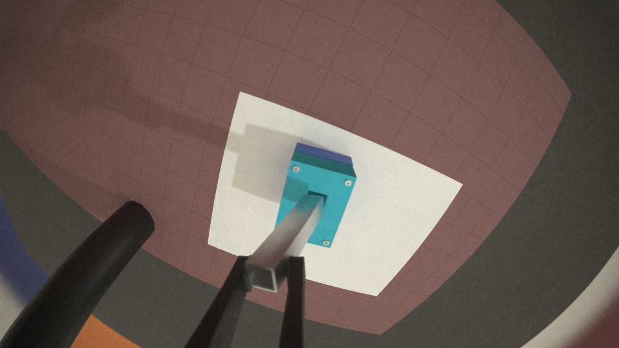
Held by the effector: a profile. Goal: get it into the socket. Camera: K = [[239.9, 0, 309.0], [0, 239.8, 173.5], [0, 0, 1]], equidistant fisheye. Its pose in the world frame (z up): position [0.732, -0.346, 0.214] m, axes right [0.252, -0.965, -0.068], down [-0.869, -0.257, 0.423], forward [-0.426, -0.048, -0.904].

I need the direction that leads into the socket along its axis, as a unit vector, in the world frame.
[-0.08, 0.00, -1.00]
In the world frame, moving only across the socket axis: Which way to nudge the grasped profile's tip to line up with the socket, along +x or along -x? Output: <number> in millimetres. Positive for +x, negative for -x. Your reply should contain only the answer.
-2.9
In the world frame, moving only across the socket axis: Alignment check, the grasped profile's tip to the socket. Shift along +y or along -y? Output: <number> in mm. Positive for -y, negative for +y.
1.5
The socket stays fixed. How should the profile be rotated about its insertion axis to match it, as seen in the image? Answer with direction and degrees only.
clockwise 18 degrees
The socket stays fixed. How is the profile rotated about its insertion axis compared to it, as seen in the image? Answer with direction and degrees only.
counterclockwise 18 degrees
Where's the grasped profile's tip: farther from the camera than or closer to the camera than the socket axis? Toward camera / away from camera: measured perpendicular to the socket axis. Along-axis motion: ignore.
closer
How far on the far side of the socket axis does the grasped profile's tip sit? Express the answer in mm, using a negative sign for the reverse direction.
-3.1
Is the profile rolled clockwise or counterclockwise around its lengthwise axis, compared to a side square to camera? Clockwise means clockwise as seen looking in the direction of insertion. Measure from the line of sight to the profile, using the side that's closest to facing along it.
counterclockwise
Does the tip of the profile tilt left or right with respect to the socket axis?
right
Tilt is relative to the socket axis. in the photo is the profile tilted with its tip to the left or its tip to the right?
right
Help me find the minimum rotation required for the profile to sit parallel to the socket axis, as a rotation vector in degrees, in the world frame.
[15, 0, -1]
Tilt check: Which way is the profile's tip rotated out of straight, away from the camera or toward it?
The tip is rotated 3° away from the camera.
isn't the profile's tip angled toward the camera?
no
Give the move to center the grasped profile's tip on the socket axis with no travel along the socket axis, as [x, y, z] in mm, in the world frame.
[-2.9, -1.5, 0.2]
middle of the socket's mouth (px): [315, 201]
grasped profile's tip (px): [313, 204]
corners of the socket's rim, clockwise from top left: [308, 190], [327, 195], [321, 212], [303, 207]
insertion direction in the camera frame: [0.05, -0.36, 0.93]
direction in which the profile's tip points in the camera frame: [0.30, -0.28, 0.91]
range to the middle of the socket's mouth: 19.2 cm
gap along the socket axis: 10.8 mm
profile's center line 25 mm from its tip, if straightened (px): [312, 222]
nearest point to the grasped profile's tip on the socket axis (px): [314, 208]
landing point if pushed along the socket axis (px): [314, 198]
